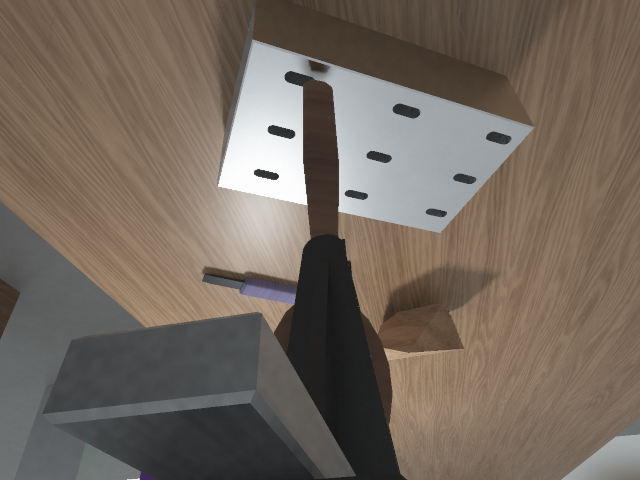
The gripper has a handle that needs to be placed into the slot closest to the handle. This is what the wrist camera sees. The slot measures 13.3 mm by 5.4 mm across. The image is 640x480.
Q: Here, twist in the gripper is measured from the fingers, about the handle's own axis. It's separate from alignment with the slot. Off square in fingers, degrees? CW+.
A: +24°
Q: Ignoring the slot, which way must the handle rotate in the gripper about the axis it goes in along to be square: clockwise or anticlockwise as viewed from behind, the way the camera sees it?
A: anticlockwise
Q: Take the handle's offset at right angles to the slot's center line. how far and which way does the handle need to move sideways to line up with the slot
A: 7.2 mm left
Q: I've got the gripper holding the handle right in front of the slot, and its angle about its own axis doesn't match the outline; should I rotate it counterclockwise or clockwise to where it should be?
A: Rotate it 8° clockwise.
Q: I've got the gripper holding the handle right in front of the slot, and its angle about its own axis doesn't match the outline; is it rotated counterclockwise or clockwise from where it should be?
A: It's rotated 8° counterclockwise from where it should be.
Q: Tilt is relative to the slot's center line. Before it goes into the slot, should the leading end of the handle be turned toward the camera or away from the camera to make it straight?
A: toward
